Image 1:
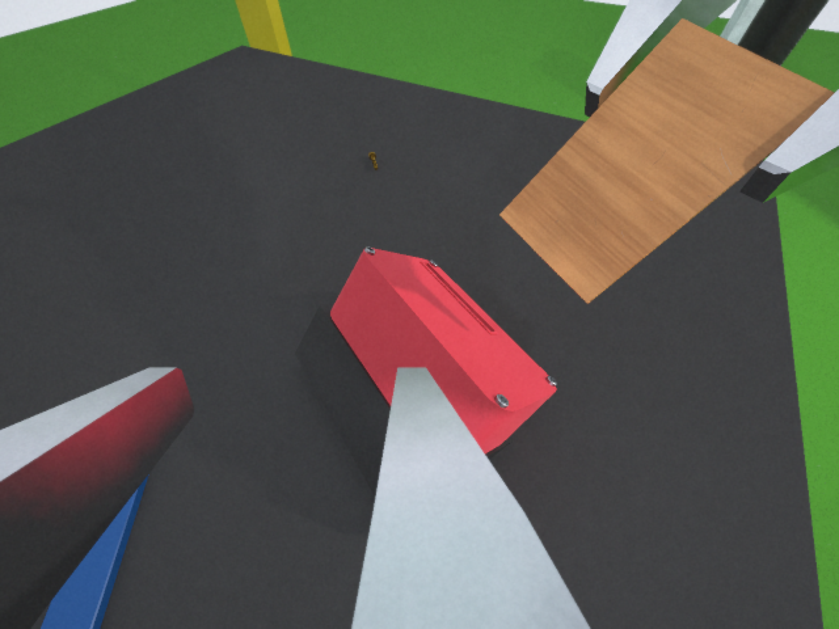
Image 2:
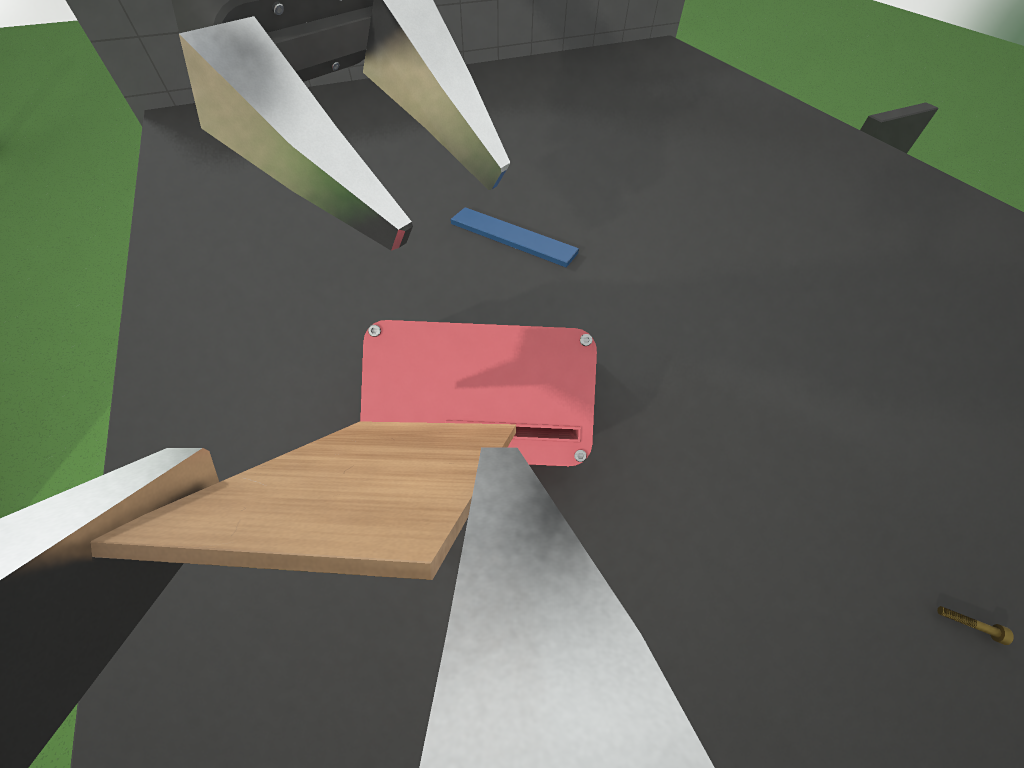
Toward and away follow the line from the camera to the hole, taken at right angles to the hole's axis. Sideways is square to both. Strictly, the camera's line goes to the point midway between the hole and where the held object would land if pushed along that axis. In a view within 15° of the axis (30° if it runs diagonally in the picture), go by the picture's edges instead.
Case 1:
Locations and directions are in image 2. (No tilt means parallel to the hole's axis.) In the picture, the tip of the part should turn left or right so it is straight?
left
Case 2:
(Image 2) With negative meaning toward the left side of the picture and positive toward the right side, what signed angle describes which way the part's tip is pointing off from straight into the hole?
+6.8°
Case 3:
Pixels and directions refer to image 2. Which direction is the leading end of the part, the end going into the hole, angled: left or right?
right
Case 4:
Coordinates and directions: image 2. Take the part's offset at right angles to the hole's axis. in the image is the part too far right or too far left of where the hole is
too far left
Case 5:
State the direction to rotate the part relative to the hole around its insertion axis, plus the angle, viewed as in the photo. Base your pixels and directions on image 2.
clockwise, 2.8°
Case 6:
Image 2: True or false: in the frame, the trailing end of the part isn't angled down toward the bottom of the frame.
False
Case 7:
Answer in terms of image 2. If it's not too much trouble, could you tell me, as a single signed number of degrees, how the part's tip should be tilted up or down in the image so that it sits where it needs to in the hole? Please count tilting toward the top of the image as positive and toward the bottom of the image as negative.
-5.0°
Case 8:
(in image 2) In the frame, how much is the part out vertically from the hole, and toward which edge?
8 mm, toward the top edge
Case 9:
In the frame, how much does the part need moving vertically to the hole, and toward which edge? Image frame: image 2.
8 mm, toward the bottom edge
